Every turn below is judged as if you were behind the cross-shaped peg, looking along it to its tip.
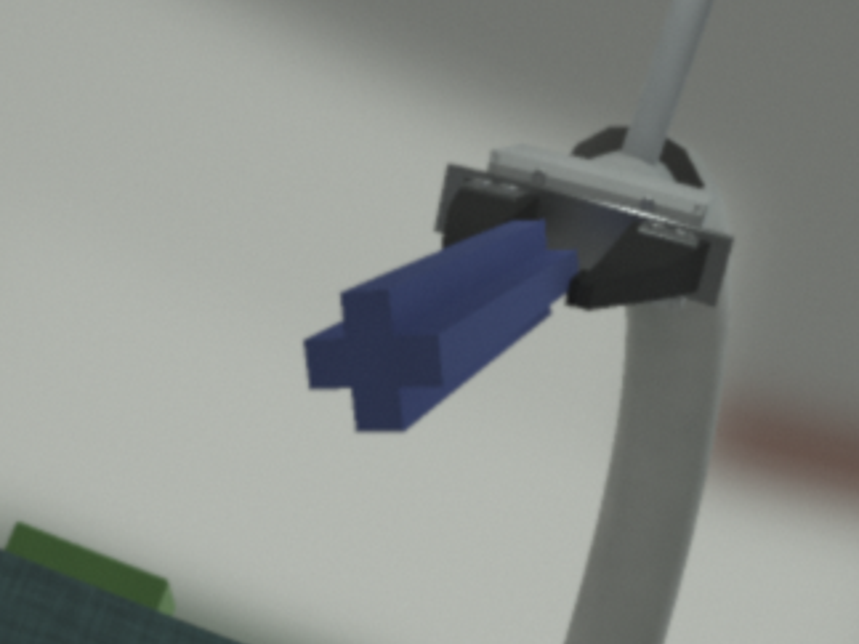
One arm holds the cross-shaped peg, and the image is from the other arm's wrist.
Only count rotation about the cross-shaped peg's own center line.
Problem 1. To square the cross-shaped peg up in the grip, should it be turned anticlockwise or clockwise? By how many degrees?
anticlockwise, 17.2°
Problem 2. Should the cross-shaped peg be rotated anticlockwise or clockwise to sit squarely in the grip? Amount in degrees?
anticlockwise, 17.2°
